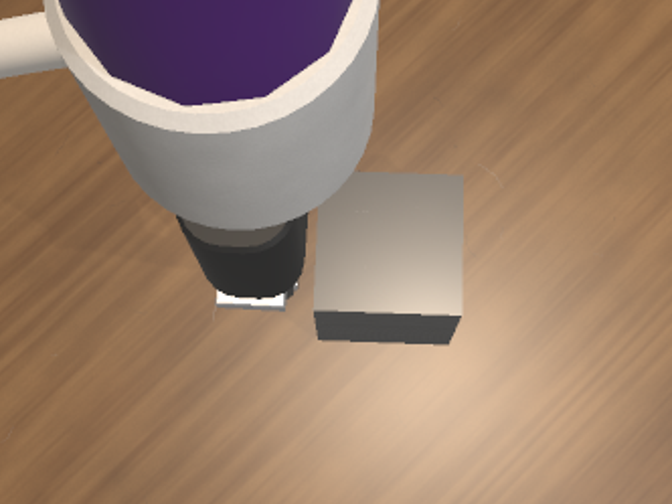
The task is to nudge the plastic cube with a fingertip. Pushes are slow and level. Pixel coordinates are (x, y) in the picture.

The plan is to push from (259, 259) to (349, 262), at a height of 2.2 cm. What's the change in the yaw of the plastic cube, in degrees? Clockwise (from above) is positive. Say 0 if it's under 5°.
0
